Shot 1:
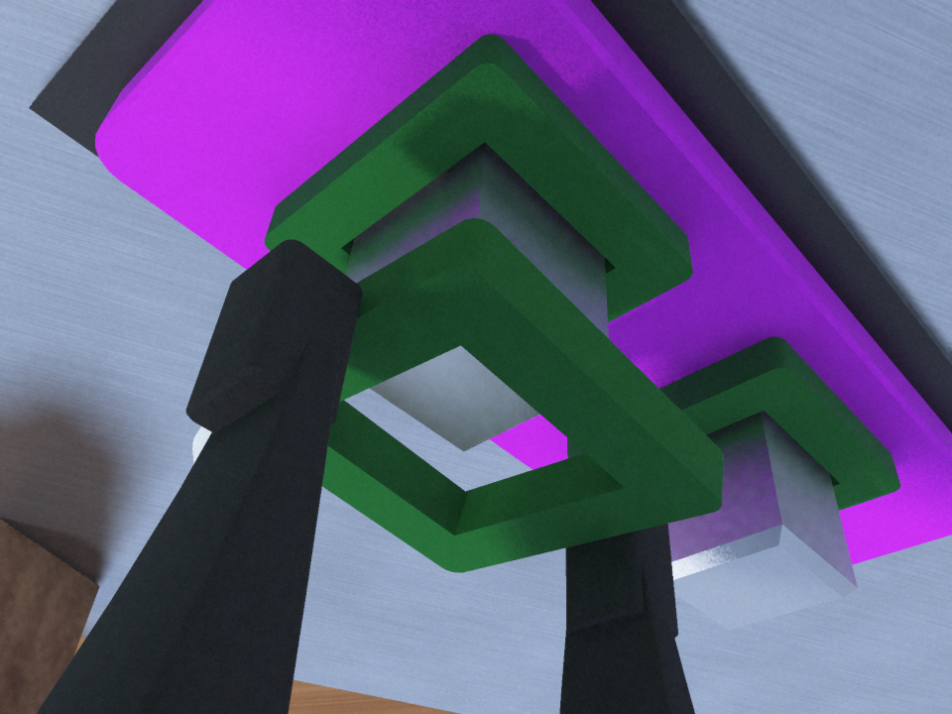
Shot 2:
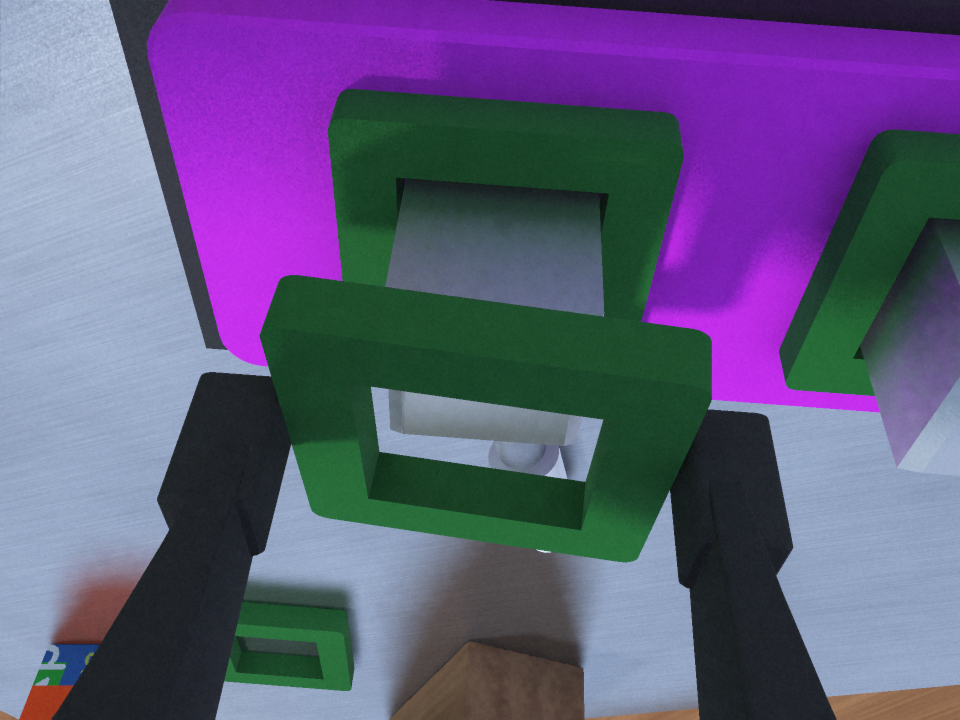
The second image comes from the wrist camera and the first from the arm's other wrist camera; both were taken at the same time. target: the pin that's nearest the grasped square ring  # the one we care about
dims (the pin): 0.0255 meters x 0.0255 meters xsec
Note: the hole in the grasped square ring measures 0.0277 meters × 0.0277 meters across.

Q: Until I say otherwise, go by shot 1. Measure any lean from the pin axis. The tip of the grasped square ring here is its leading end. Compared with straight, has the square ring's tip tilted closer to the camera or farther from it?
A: Closer to the camera.
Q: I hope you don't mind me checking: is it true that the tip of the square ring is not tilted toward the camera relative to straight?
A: No
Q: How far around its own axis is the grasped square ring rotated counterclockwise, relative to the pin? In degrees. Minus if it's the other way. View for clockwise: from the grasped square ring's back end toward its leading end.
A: 0
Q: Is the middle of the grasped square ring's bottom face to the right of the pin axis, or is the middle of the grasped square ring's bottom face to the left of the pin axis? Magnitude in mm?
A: right, 1 mm
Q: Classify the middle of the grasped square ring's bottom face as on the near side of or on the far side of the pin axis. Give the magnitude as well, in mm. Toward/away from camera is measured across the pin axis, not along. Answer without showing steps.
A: near side, 1 mm
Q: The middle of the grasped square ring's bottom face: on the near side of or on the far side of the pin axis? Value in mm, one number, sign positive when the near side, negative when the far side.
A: 1
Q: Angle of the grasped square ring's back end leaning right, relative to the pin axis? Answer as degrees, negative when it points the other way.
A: -8
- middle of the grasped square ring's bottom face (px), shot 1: (469, 407)
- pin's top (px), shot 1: (467, 381)
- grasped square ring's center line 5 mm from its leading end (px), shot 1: (460, 440)
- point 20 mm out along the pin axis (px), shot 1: (454, 520)
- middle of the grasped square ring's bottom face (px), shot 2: (485, 413)
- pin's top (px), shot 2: (487, 388)
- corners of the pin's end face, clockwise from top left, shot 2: (398, 322), (584, 336), (563, 446), (402, 433)
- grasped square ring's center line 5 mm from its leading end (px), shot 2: (479, 449)
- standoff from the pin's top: 5 mm
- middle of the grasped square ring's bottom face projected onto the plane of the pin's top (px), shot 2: (487, 384)
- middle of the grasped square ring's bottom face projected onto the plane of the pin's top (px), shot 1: (472, 378)
